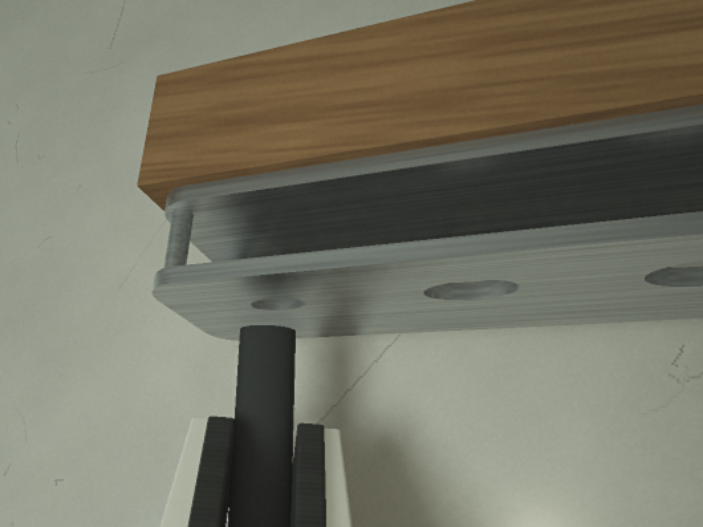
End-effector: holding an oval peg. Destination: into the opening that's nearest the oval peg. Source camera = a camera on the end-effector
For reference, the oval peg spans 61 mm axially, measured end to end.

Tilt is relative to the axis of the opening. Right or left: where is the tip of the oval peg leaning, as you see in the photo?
left
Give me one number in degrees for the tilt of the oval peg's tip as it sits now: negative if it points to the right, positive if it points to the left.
+2°
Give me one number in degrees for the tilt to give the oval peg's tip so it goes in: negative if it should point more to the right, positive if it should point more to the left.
-2°
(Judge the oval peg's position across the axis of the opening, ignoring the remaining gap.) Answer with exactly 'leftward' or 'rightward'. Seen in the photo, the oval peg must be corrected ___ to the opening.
rightward
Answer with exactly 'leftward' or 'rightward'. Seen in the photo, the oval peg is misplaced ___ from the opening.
leftward
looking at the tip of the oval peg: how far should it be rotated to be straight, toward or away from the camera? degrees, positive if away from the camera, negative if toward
-2°
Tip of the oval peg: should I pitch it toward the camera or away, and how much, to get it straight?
Toward, 2°
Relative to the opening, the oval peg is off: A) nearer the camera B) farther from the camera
B
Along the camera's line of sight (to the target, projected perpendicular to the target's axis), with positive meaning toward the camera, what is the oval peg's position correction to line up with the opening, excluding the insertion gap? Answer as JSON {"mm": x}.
{"mm": 4}
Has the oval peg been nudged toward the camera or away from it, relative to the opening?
Away from it
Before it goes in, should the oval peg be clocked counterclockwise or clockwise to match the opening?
counterclockwise
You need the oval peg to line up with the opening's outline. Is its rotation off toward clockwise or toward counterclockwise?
It's off toward clockwise.
